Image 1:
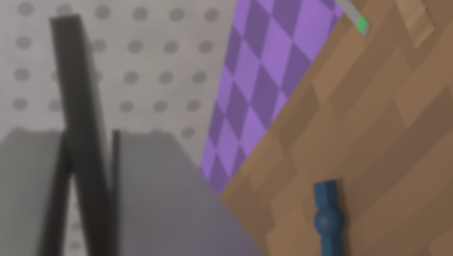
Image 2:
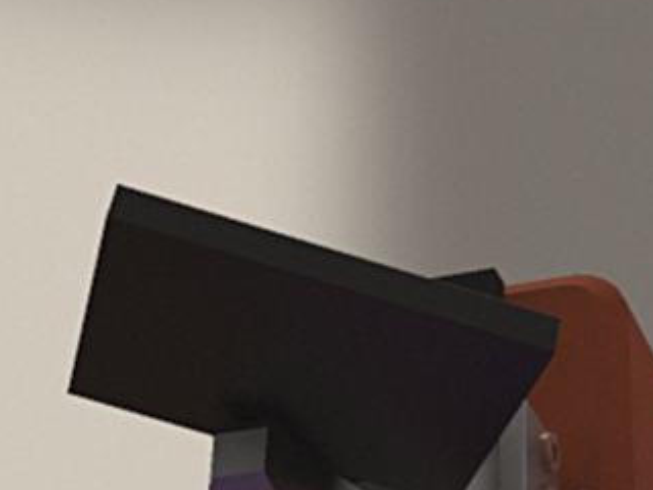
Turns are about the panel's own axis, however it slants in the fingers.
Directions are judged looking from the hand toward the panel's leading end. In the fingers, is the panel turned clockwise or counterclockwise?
counterclockwise
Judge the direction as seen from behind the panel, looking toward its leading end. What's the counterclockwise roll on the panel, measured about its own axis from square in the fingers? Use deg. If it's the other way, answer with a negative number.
9.3
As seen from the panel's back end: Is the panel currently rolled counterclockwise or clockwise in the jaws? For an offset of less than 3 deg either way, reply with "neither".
counterclockwise
